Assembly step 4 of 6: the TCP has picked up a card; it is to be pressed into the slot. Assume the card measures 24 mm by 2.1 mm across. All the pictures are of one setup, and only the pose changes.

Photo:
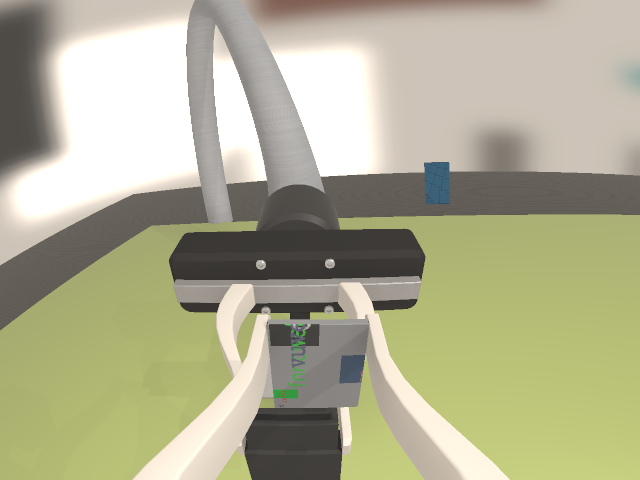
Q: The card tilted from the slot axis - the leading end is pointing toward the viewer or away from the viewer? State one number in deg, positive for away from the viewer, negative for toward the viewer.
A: 4

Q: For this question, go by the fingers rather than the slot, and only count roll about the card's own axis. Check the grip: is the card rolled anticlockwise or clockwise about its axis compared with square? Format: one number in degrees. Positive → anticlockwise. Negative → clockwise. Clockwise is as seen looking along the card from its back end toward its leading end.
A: 2

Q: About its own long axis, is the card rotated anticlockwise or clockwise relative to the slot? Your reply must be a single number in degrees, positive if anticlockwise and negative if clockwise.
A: 0

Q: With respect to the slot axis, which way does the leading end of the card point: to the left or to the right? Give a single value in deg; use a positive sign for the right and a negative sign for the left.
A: -1
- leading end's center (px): (316, 405)
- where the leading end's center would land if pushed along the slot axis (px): (316, 422)
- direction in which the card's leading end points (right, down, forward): [-0.02, 0.90, 0.43]

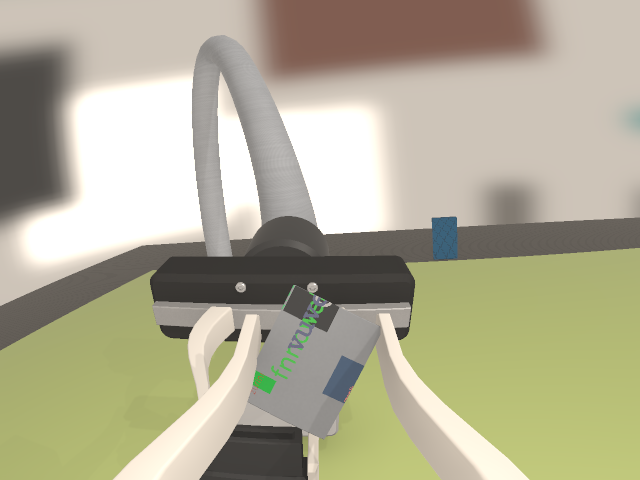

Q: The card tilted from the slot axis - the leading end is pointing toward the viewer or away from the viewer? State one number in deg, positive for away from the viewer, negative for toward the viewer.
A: -14

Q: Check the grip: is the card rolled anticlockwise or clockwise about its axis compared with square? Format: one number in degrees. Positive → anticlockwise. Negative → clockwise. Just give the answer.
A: -3

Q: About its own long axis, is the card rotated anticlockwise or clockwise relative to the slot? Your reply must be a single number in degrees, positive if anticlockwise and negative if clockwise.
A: -8

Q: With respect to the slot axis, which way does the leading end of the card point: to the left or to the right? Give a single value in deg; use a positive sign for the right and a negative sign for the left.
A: -30
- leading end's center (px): (281, 418)
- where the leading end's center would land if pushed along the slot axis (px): (283, 442)
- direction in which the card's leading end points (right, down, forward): [-0.44, 0.89, -0.12]

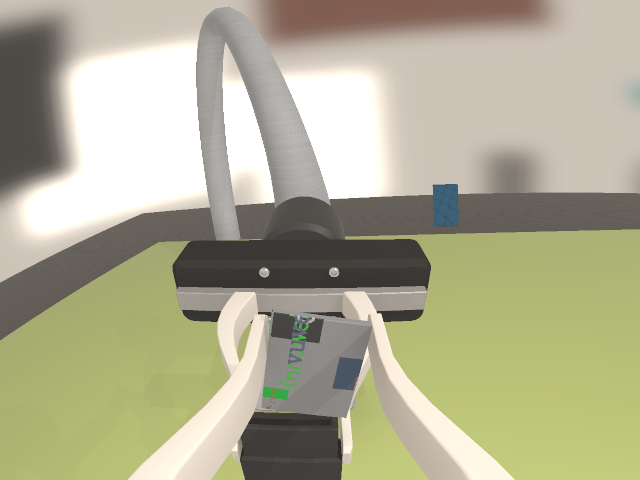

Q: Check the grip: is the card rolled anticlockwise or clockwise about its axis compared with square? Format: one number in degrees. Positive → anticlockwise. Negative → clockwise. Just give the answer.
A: 0

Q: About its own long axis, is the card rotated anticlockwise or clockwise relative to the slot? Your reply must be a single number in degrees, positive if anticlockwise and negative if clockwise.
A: 0

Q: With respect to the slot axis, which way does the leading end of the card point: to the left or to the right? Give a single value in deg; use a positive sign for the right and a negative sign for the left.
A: -9
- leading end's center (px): (304, 411)
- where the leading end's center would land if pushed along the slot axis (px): (304, 426)
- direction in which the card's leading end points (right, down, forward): [-0.16, 0.94, 0.30]

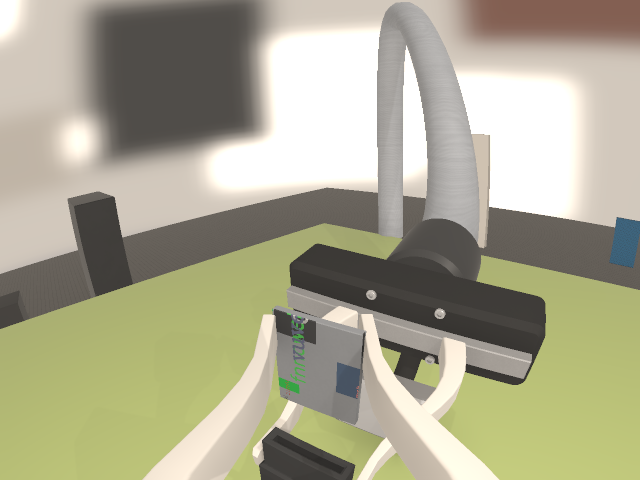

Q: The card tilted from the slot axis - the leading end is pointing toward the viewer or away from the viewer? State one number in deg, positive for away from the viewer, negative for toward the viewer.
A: 2

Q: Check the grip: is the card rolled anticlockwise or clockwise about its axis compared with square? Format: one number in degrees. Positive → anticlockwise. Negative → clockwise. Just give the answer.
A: -28

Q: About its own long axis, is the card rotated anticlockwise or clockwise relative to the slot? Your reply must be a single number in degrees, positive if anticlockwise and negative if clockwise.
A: 3

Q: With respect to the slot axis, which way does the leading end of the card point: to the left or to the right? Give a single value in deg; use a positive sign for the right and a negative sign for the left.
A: 2
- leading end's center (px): (317, 409)
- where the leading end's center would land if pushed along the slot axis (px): (316, 441)
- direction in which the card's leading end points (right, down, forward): [0.00, 0.93, 0.37]

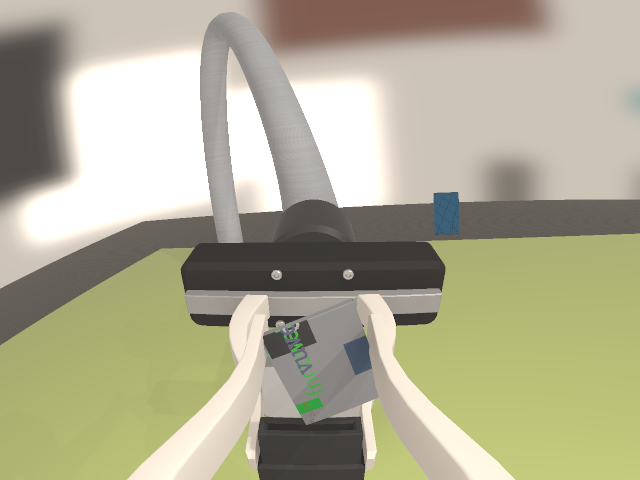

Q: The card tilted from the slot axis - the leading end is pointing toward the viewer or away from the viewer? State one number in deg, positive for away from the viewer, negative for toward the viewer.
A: 2

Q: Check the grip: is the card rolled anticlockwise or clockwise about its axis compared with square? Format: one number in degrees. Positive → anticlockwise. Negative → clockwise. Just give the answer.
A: 9

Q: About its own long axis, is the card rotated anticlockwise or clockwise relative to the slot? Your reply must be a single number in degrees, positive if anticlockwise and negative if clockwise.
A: 9

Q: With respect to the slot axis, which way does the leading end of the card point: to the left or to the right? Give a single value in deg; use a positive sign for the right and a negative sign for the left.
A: 19
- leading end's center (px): (345, 408)
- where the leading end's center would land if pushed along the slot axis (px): (345, 420)
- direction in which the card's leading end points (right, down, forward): [0.33, 0.90, 0.29]

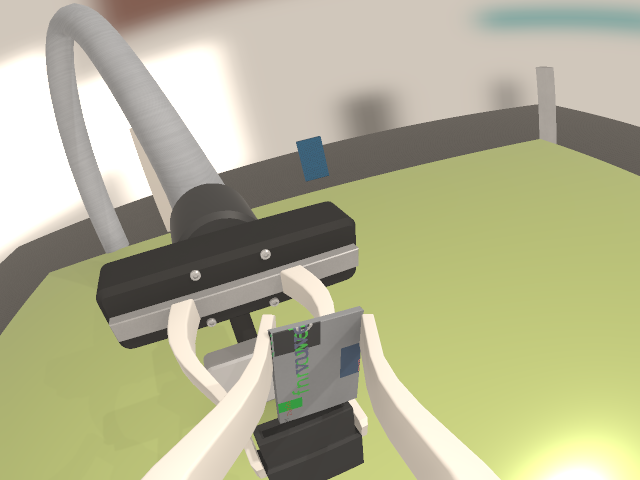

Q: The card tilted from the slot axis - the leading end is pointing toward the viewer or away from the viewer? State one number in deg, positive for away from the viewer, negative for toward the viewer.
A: -2

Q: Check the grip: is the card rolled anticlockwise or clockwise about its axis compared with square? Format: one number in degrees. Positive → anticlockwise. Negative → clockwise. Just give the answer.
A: 24

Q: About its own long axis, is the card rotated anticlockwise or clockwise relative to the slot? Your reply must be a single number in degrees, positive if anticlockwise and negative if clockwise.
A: 1

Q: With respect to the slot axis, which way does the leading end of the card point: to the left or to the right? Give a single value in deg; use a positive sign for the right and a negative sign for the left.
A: -7
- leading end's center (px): (318, 409)
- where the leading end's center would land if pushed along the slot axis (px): (319, 412)
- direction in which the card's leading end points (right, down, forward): [0.00, 0.93, 0.37]

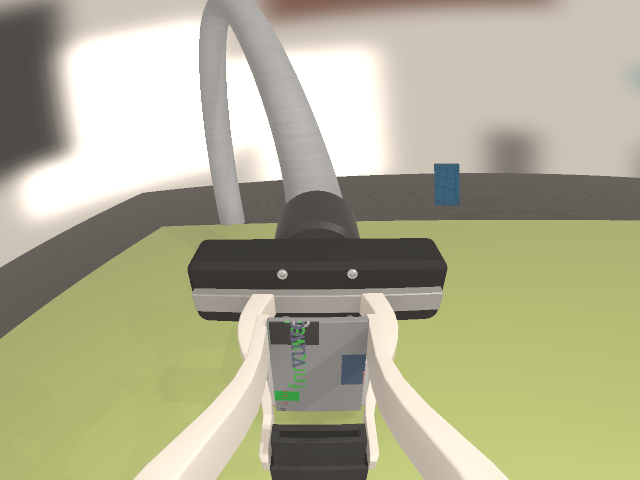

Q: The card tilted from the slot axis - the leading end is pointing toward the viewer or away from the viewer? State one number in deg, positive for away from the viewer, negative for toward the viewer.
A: 0

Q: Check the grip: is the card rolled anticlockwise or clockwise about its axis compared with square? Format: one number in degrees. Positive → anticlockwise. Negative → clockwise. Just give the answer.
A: 0

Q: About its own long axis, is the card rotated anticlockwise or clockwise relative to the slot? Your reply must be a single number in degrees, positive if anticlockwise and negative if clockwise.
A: 0

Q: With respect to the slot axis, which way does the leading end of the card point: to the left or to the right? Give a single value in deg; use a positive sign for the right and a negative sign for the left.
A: 0
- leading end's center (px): (318, 409)
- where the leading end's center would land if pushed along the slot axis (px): (318, 432)
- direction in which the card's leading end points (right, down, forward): [0.00, 0.93, 0.37]

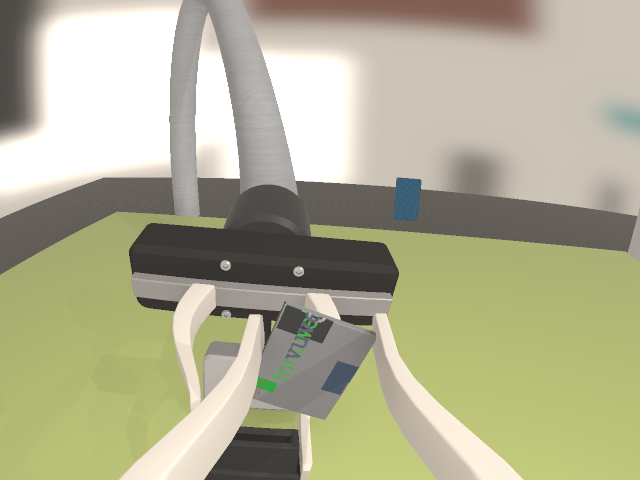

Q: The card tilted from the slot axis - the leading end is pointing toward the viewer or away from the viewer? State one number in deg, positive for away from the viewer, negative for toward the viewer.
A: -1

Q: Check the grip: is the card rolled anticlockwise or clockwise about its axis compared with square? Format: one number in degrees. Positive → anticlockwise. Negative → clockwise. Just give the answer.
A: 1

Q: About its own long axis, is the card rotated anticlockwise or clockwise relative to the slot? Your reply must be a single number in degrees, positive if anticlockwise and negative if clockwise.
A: -5

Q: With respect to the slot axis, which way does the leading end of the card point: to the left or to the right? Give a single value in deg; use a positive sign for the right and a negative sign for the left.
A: -16
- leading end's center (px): (285, 406)
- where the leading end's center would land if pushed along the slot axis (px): (283, 424)
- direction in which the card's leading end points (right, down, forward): [-0.40, 0.87, 0.28]
